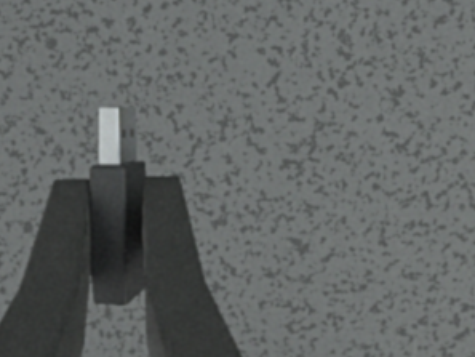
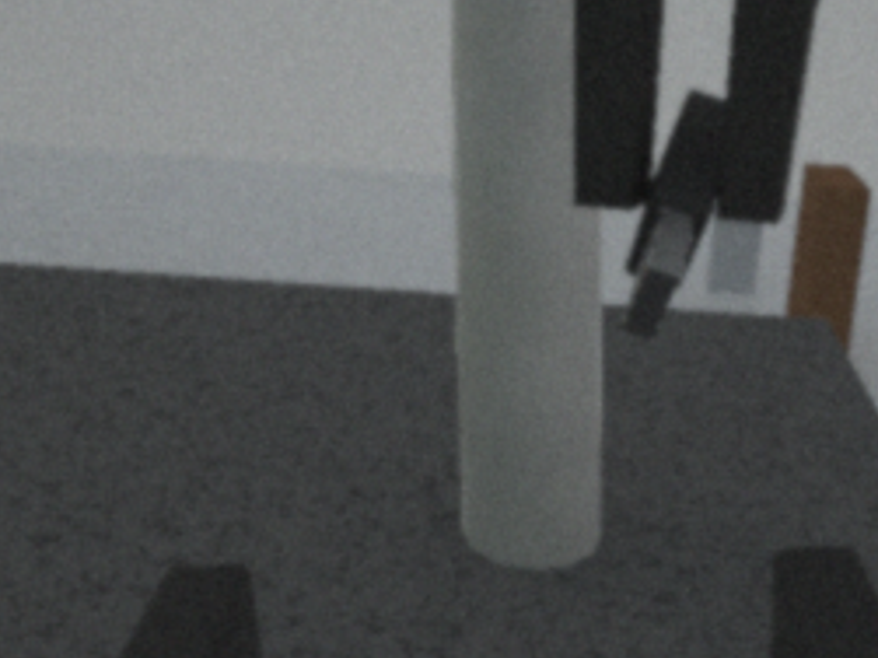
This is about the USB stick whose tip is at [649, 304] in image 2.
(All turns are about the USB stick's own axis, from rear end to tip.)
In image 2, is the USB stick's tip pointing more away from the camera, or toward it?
toward

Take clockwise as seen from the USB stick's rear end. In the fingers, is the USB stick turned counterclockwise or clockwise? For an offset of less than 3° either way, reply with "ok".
counterclockwise

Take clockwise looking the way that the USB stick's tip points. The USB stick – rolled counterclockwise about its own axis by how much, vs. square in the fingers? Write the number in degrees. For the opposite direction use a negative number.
18.4

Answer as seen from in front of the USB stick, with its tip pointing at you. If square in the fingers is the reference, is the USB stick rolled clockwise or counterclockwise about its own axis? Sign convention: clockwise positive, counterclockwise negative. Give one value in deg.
18.4

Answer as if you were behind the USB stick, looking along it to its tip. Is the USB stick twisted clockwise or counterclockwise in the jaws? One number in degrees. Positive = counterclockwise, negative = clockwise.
18.4
